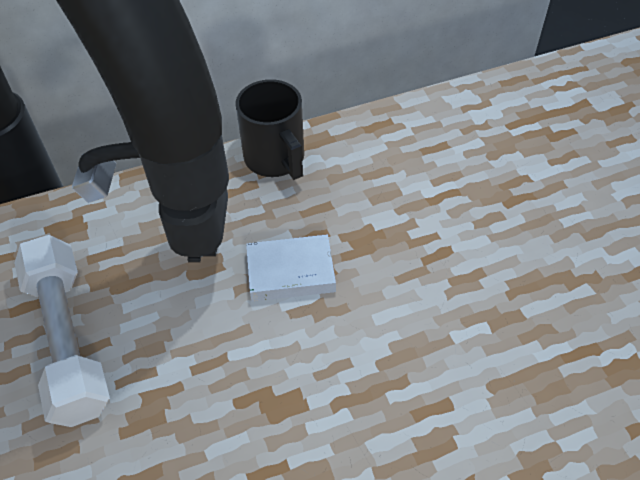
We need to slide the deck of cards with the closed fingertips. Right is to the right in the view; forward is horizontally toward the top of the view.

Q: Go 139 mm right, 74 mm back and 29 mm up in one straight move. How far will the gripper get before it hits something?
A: All the way
